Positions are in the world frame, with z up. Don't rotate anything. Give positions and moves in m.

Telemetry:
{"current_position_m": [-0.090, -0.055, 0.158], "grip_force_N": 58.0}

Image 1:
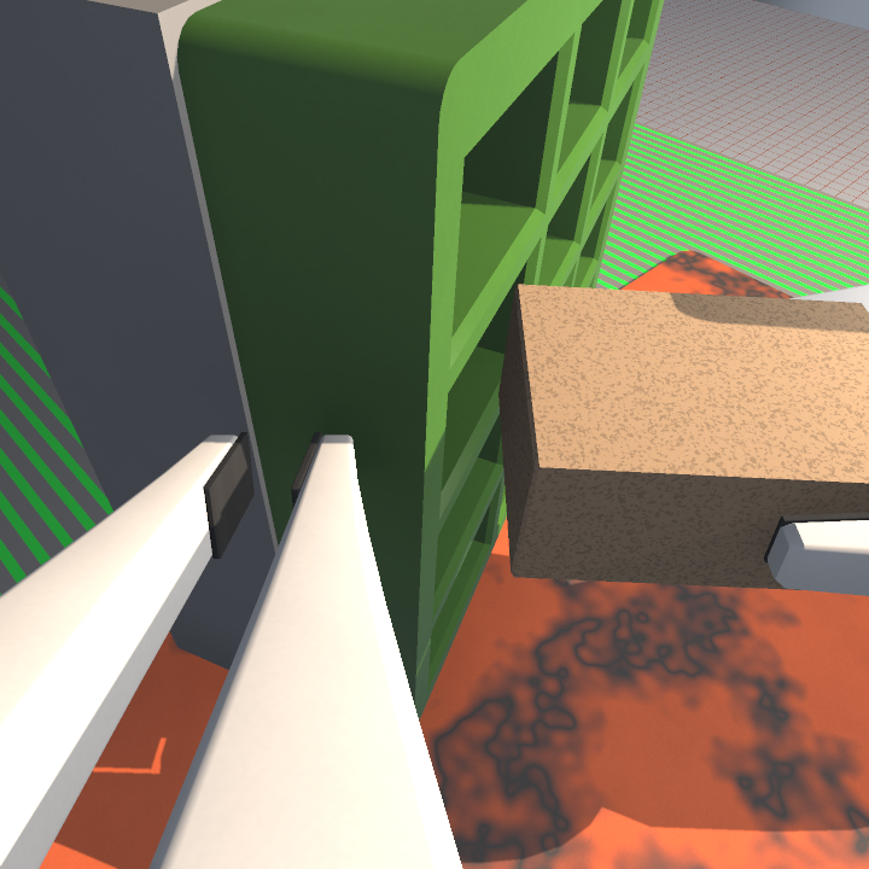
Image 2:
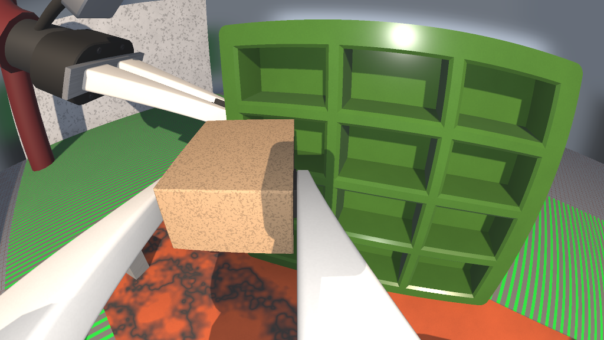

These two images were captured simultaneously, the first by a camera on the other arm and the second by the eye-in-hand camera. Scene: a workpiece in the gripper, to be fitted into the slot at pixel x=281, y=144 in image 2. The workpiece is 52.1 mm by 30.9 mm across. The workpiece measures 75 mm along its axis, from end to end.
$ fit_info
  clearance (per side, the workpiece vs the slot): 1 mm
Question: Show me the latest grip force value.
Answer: 58.0 N
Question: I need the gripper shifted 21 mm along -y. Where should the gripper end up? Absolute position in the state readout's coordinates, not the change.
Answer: [-0.090, -0.076, 0.158]
